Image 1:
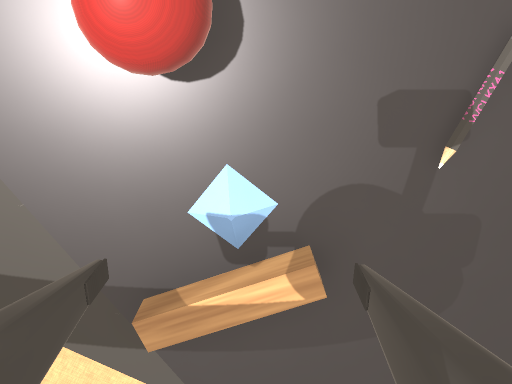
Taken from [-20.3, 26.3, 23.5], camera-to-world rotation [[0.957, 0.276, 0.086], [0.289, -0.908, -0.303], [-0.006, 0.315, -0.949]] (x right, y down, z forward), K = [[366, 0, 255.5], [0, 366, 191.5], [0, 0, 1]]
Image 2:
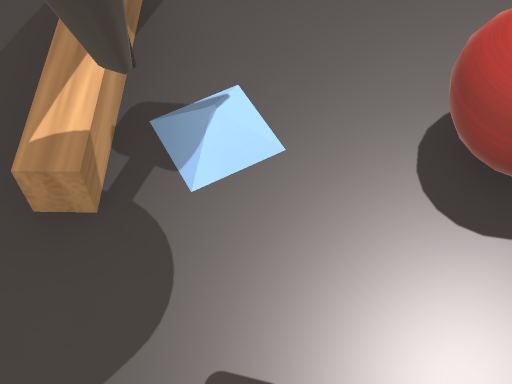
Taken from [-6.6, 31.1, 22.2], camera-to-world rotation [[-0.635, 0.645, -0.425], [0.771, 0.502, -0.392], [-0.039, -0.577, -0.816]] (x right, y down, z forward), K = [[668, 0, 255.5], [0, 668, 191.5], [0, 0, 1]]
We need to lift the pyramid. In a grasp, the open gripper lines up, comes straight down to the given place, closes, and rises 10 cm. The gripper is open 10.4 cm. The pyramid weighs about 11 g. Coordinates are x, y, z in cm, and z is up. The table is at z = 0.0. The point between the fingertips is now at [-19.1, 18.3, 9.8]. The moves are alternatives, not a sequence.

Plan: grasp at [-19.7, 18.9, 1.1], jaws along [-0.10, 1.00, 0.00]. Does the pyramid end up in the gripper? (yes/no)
no

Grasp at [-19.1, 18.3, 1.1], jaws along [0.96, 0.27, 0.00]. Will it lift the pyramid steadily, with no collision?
No.

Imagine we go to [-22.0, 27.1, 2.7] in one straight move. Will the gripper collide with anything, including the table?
Yes
